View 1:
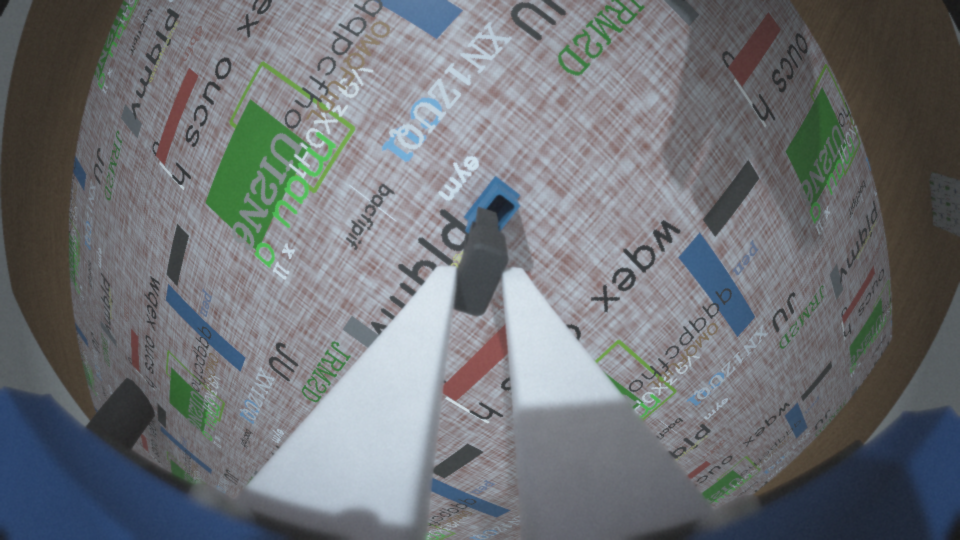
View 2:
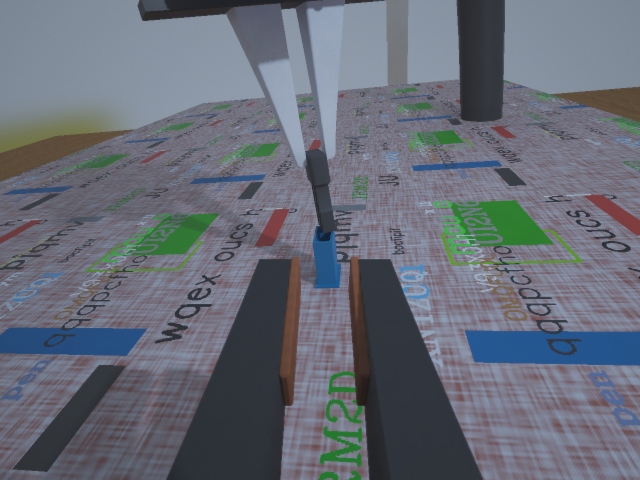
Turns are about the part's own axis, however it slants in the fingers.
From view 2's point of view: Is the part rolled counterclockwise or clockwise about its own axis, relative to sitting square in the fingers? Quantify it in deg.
clockwise, 19.3 degrees
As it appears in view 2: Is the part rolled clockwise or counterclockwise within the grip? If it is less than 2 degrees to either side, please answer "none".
clockwise
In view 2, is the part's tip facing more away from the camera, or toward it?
away
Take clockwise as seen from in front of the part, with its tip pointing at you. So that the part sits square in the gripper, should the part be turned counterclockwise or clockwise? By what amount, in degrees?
clockwise, 19.3 degrees
